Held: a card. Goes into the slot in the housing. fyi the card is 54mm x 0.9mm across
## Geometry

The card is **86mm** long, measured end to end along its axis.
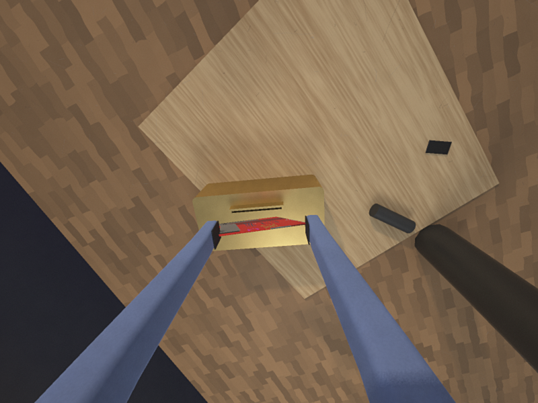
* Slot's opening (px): x=256, y=210
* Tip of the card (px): x=248, y=220
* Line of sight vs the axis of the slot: 24°
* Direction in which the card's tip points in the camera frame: [-0.20, 0.02, 0.98]
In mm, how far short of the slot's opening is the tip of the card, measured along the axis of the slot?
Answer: Can't tell exactly from this far: probably 28 to 55 mm. A closer look would settle it.
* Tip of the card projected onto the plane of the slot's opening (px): x=252, y=206
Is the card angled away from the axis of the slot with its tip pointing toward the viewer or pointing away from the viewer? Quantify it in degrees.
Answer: Away, 25°
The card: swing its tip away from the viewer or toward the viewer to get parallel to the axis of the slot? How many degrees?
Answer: Toward, 25°
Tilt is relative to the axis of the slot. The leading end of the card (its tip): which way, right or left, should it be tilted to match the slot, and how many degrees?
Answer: Right, 8°
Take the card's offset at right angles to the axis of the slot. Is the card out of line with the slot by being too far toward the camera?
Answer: Yes
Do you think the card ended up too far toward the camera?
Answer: Yes
